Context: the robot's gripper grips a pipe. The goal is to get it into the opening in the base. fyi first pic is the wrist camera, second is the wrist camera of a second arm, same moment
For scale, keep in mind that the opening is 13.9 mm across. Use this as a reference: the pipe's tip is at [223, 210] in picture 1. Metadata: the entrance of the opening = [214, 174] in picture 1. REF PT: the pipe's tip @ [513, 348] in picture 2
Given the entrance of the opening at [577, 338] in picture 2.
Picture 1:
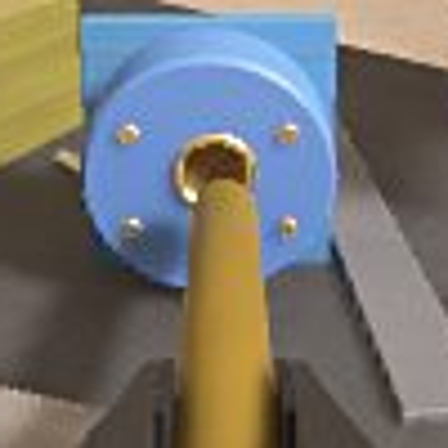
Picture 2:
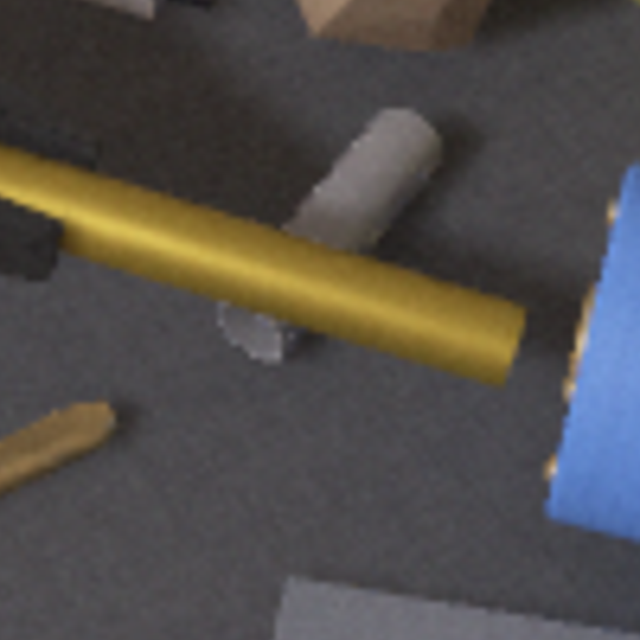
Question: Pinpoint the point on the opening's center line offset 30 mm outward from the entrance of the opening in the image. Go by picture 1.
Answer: [214, 247]

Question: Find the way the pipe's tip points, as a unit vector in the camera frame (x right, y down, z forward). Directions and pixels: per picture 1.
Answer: [0.00, -0.14, 0.99]

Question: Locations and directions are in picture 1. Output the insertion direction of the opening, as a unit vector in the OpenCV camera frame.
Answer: [-0.01, -0.27, 0.96]

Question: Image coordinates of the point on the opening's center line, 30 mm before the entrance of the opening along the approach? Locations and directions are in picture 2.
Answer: [387, 295]

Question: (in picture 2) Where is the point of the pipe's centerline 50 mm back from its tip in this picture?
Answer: [205, 252]

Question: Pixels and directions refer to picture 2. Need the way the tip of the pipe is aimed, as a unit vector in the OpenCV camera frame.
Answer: [0.95, 0.30, -0.02]

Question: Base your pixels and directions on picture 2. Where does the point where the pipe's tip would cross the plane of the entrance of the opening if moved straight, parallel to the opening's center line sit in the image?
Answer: [572, 361]

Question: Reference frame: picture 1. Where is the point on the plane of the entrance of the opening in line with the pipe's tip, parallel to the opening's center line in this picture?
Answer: [223, 189]

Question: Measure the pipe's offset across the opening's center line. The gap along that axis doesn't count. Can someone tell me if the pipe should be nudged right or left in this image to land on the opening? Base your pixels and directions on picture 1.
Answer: It should be nudged left.

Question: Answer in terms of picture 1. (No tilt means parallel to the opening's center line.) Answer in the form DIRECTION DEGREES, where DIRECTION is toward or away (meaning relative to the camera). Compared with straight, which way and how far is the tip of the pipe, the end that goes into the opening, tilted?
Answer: away 7.4

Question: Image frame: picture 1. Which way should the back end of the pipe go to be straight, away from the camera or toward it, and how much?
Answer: Away from the camera, 7.4 degrees.

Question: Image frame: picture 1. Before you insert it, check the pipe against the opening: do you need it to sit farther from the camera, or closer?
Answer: Closer

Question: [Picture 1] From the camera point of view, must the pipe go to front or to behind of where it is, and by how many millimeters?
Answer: To front, 3.5 mm
